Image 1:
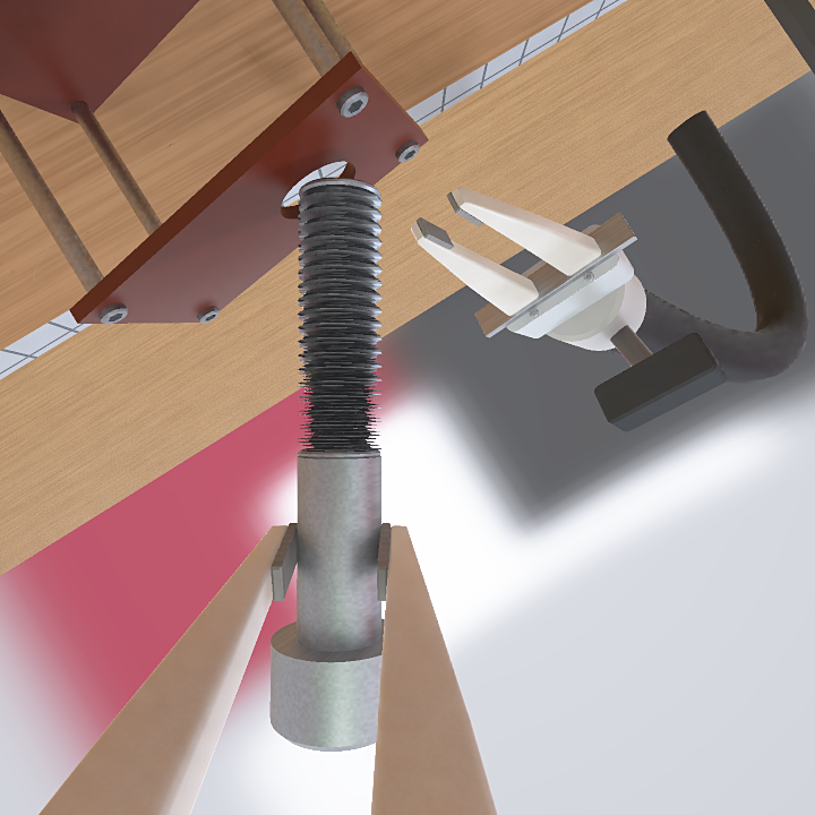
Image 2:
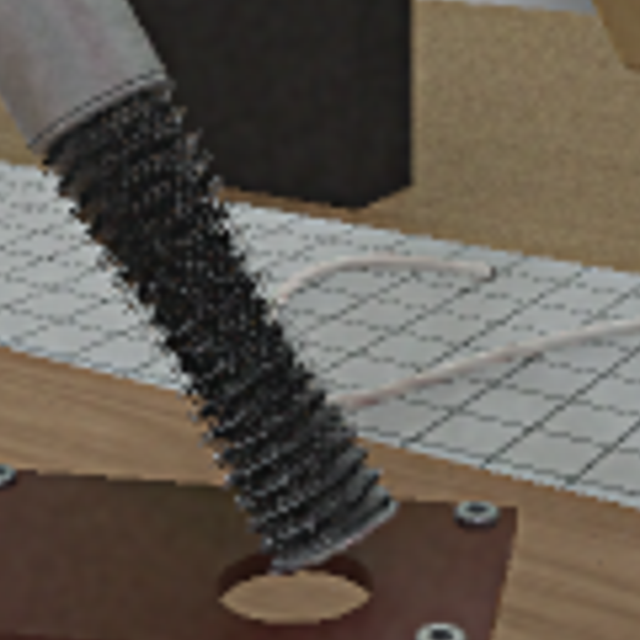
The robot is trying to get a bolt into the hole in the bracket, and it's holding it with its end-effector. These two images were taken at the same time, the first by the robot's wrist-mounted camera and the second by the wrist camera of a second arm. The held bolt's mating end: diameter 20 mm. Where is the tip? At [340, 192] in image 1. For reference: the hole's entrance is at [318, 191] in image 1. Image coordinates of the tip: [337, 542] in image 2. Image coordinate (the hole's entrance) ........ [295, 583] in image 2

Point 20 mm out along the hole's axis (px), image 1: [362, 260]
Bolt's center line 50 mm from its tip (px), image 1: [339, 405]
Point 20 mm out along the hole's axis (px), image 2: [290, 445]
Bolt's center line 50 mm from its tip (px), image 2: [146, 198]
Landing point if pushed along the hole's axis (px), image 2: [338, 575]
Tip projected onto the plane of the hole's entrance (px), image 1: [329, 174]
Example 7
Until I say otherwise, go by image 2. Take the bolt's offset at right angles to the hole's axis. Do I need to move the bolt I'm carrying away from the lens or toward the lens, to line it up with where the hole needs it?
I need to move it toward the lens.
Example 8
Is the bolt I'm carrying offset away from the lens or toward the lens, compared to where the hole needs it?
It's offset away from the lens.
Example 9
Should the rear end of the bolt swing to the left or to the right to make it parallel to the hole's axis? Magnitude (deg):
Right, 28 degrees
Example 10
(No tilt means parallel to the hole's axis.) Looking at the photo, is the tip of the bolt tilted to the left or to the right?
To the right.
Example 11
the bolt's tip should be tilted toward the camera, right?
no
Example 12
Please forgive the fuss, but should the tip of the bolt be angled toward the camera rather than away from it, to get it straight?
No
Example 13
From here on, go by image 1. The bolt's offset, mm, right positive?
4 mm
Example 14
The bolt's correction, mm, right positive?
-4 mm
